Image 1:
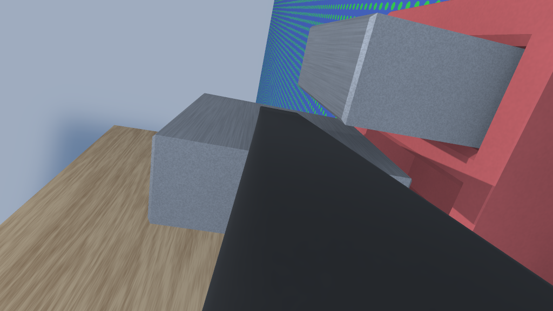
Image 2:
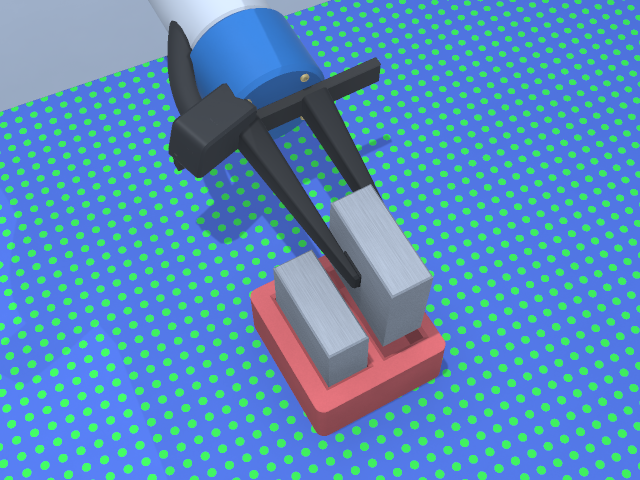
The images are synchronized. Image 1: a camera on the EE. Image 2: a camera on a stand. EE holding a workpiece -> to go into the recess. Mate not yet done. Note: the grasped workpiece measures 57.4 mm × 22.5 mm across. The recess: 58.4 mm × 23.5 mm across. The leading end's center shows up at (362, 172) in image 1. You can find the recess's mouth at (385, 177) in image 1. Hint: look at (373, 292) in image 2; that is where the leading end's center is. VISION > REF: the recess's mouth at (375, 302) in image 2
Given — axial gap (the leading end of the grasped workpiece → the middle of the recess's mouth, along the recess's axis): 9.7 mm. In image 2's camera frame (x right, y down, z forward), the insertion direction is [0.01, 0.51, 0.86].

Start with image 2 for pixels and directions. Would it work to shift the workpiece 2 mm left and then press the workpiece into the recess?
No. That move goes the wrong way. Tilt the workpiece's tail end 3° away from the camera, pivoting on its leading end. Move the workpiece 2 mm right. Then slide it straight in.
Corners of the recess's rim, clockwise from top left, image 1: (364, 123), (454, 186), (420, 262), (348, 173)
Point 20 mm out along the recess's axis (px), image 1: (332, 169)
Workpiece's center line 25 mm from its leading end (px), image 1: (290, 160)
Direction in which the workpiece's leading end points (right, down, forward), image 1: [0.98, 0.17, 0.11]
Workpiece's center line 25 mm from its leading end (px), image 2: (376, 271)
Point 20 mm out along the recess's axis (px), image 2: (376, 284)
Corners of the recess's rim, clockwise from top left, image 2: (329, 270), (366, 251), (423, 336), (384, 356)
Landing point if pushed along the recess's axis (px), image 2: (372, 301)
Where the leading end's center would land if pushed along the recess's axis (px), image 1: (388, 176)
